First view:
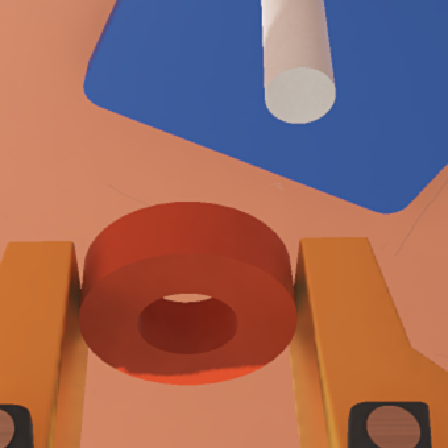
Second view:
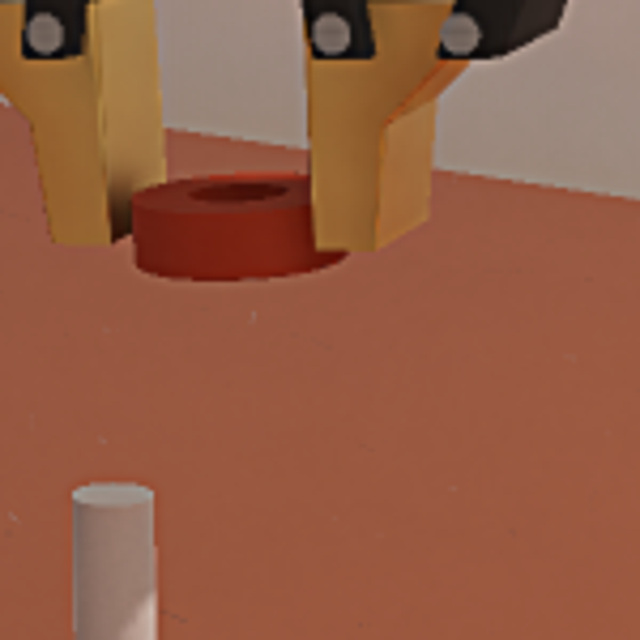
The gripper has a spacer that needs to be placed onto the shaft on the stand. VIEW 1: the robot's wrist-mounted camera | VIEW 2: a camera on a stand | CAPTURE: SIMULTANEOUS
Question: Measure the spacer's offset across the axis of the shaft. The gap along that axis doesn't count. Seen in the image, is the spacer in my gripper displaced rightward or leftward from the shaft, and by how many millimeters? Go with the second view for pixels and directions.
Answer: Rightward, 15.5 mm

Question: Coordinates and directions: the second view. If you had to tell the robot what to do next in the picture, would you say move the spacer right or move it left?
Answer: I'd say move it left.

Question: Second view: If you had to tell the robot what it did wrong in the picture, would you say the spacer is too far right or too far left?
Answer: I'd say it's too far right.

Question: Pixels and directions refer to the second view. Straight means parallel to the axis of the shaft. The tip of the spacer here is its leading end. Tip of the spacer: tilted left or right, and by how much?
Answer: Right by 3°

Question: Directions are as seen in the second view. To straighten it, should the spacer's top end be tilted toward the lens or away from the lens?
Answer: Toward the lens, 2 degrees.

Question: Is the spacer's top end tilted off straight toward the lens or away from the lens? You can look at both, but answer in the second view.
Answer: Away from the lens, 2 degrees.

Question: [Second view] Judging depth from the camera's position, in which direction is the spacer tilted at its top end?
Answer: Away from the camera's position
